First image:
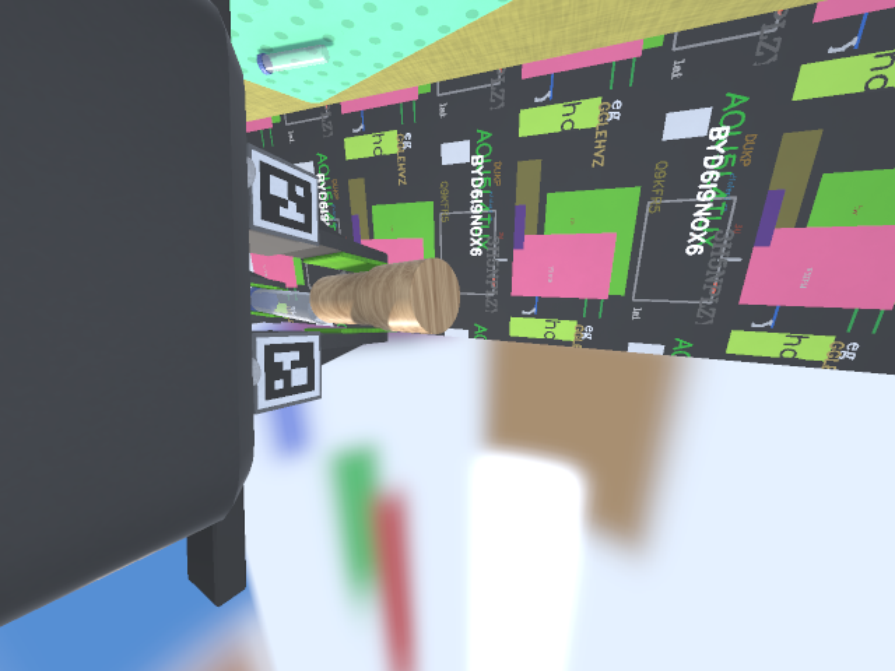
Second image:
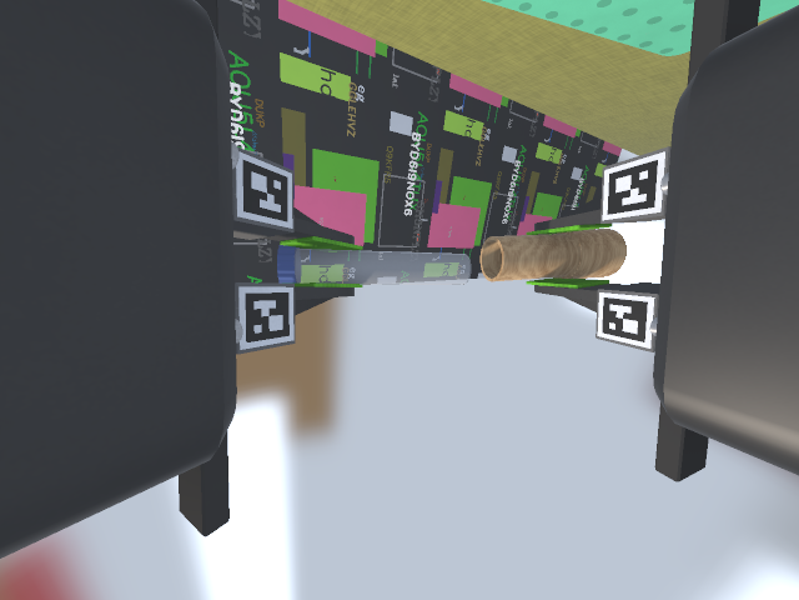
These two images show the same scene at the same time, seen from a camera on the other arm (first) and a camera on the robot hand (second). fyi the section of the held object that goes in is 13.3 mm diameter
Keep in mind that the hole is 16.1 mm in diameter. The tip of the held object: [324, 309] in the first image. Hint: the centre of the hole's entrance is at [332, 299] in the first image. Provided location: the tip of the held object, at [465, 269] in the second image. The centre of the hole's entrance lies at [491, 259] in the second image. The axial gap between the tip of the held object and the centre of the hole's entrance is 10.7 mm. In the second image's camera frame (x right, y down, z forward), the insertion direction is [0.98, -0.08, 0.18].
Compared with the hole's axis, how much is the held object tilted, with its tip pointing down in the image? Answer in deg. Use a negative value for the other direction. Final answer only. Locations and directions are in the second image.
4
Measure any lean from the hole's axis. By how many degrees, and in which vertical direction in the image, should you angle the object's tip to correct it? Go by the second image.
4° up
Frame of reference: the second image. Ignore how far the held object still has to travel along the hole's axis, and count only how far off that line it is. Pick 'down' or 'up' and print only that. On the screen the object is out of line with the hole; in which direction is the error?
down
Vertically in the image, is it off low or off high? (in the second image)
Low
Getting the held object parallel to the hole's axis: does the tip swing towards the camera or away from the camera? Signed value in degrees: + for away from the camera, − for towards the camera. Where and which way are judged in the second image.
0
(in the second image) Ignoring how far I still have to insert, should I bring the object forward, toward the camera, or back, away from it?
I should bring it forward.
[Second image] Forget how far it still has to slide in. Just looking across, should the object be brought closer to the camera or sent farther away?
closer
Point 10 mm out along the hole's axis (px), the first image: [319, 300]
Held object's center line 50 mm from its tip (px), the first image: [276, 302]
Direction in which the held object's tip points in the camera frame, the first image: [0.76, 0.13, -0.63]
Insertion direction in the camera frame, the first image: [0.77, 0.06, -0.63]
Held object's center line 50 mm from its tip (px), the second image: [346, 267]
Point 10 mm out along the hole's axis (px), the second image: [469, 260]
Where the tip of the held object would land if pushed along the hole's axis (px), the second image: [488, 268]
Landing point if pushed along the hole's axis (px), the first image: [337, 309]
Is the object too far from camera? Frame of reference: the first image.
Yes
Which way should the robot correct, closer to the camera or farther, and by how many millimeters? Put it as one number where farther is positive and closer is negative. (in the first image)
-2.3 mm
